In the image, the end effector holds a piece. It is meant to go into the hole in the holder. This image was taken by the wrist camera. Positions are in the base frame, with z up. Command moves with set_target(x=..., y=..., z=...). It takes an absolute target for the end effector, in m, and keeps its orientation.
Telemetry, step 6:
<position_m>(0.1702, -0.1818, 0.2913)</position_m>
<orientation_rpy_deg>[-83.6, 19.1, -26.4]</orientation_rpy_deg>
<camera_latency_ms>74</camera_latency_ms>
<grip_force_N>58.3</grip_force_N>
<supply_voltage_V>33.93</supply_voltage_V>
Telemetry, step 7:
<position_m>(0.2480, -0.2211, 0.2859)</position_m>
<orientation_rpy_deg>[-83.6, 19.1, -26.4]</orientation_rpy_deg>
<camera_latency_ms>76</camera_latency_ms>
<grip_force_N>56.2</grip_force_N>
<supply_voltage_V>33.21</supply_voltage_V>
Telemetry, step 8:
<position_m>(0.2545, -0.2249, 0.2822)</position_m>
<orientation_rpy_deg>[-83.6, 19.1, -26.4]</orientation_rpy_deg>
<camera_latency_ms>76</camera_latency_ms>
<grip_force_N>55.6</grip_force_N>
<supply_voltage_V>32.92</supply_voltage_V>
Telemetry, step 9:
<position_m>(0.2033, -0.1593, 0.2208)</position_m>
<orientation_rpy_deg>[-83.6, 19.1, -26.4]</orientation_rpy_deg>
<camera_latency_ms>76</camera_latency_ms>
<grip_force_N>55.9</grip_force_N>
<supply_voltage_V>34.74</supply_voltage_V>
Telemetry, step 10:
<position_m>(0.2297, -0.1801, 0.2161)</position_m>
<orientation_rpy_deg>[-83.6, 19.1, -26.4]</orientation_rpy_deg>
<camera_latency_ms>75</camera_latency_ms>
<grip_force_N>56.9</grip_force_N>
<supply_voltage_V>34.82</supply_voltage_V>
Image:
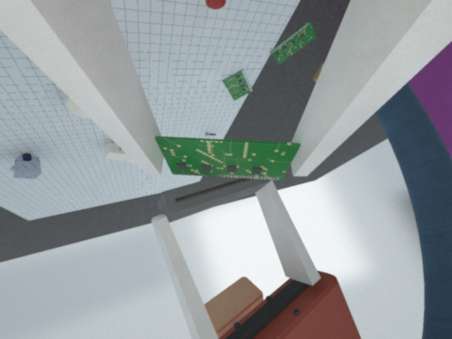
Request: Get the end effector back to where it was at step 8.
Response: set_target(x=0.2545, y=-0.2249, z=0.2822)
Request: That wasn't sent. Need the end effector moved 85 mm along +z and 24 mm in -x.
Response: set_target(x=0.2057, y=-0.1801, z=0.3011)
